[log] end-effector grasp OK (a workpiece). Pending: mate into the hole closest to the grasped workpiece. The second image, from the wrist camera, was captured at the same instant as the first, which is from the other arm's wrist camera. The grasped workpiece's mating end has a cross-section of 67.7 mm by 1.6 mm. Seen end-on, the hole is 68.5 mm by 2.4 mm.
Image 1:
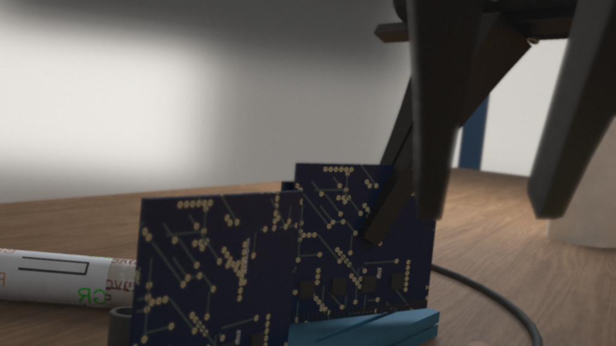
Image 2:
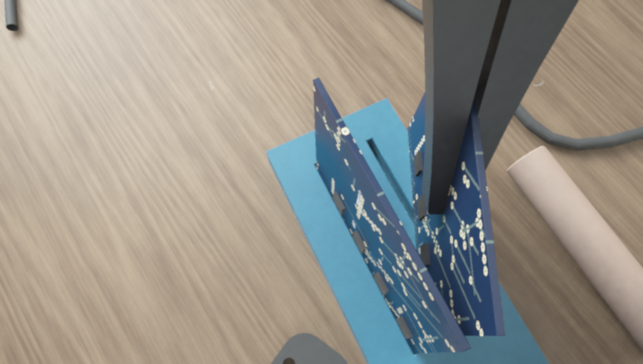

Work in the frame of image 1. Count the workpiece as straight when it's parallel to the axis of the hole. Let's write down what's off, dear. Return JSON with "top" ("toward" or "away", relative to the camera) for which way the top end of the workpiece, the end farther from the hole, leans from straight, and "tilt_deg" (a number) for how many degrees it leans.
{"top": "toward", "tilt_deg": 2.7}

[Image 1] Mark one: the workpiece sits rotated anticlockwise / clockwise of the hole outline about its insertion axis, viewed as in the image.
clockwise

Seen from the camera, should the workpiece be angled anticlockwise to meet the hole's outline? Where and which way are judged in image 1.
Yes

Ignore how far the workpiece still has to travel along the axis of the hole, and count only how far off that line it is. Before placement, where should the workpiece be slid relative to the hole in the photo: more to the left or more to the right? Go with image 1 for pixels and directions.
It should be slid more to the right.

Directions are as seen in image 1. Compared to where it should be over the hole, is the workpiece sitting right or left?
left
